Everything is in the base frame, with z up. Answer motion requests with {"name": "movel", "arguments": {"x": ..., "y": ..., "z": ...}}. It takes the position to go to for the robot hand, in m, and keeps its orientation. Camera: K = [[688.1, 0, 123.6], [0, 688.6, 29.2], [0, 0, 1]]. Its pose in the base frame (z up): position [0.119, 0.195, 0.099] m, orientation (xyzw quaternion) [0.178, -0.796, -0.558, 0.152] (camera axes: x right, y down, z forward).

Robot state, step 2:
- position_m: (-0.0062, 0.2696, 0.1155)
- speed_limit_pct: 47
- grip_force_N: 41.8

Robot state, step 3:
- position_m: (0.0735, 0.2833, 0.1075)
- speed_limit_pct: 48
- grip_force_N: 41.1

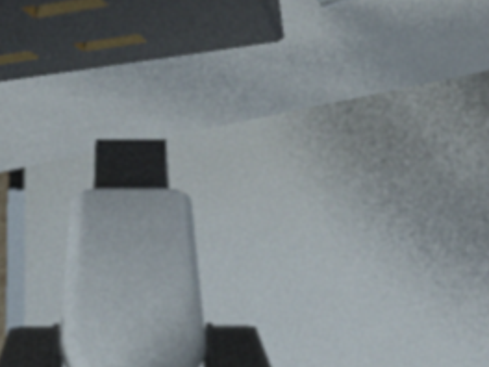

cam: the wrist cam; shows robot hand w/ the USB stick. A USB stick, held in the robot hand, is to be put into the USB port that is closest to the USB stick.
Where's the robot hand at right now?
(0.0735, 0.2833, 0.1075)

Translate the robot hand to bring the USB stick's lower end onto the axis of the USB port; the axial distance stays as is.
{"name": "movel", "arguments": {"x": 0.0753, "y": 0.2860, "z": 0.1075}}

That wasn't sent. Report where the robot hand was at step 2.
(-0.0062, 0.2696, 0.1155)

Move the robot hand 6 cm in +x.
{"name": "movel", "arguments": {"x": 0.1335, "y": 0.2833, "z": 0.1075}}
